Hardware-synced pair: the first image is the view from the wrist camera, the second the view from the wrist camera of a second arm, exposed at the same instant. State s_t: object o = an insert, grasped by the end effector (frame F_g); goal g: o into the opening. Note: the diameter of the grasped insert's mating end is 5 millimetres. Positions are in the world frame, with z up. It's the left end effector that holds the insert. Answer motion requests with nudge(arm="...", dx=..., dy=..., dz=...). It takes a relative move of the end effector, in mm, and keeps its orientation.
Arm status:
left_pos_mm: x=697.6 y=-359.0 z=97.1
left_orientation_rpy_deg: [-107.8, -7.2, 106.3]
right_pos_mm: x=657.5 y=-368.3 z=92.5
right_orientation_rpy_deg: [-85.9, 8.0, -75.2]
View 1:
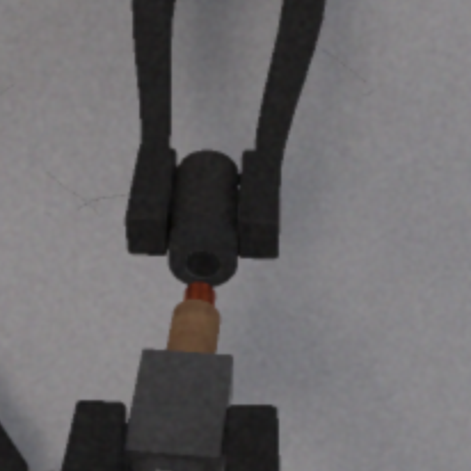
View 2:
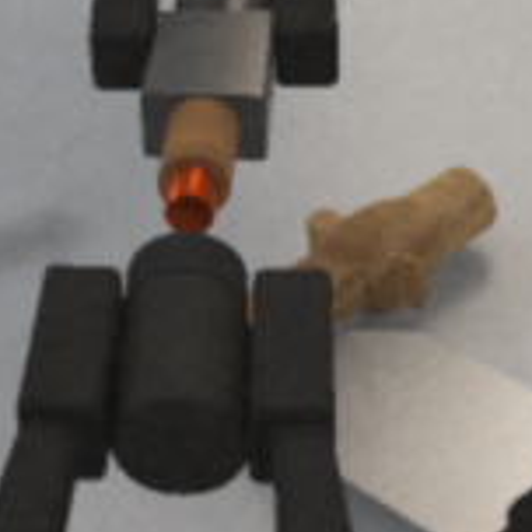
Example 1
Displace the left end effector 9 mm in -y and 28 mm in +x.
nudge(arm="left", dx=28.0, dy=-9.0, dz=0.0)

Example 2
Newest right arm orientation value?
[-85.9, 8.0, -75.2]
